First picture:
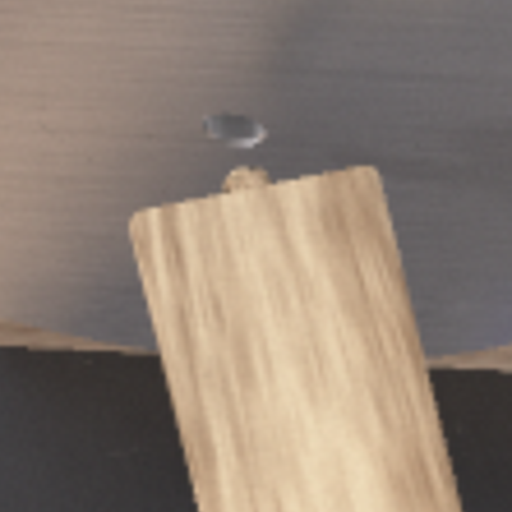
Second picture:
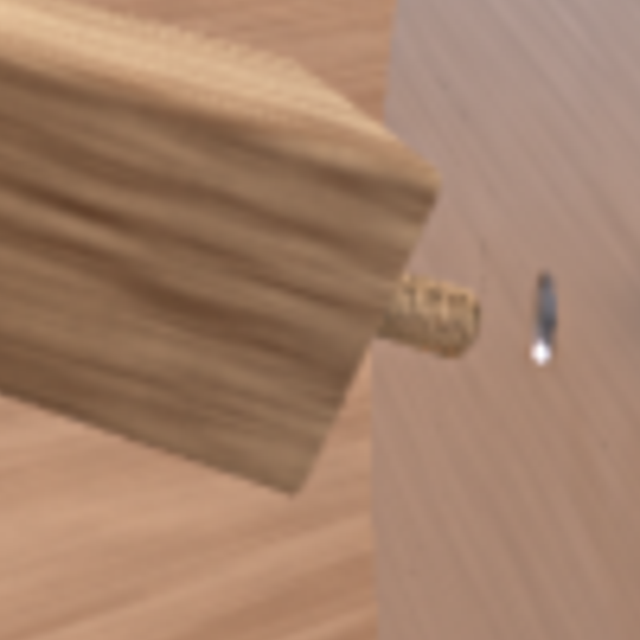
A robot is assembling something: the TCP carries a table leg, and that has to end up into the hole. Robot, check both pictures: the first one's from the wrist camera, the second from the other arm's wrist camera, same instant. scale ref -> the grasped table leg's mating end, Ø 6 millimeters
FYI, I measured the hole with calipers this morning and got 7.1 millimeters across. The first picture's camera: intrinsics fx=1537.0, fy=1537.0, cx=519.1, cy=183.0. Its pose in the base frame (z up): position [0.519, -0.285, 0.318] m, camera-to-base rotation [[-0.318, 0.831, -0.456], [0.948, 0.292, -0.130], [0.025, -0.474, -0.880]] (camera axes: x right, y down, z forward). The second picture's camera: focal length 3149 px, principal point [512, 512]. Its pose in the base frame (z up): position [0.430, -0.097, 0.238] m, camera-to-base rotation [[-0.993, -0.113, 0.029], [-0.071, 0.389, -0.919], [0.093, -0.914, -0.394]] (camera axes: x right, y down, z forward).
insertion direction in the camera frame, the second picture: [0.97, 0.00, 0.23]
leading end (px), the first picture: [246, 184]
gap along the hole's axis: 7.7 mm
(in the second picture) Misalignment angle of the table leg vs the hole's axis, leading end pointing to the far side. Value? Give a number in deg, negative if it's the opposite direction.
25
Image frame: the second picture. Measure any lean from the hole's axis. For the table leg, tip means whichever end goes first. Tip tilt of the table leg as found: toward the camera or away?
As found, the tip is tilted 25° away from the camera.
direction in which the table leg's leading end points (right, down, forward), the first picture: [-0.28, -0.62, 0.73]
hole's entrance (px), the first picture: [233, 130]
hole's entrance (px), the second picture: [544, 315]
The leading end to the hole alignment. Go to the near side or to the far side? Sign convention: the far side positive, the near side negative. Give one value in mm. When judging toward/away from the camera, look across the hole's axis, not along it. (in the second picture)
2.5
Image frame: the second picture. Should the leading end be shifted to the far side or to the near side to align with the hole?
far side
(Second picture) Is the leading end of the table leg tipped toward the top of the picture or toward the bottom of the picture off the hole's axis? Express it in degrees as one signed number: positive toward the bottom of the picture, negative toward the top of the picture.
13
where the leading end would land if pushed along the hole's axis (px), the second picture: [551, 326]
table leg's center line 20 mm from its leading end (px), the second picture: [264, 264]
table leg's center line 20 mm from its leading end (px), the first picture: [273, 293]
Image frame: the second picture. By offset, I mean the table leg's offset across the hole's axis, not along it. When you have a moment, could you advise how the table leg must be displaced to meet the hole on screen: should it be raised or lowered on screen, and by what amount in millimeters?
Raised, 0.9 mm
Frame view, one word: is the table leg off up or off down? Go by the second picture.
down
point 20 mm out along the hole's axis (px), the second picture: [308, 311]
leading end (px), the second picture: [460, 325]
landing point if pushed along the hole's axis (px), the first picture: [254, 131]
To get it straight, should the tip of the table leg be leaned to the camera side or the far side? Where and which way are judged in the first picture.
Lean it 25° to the camera side.
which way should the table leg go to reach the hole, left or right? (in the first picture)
left
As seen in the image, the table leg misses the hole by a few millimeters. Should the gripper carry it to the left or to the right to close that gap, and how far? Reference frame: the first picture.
To the left, 2.6 mm
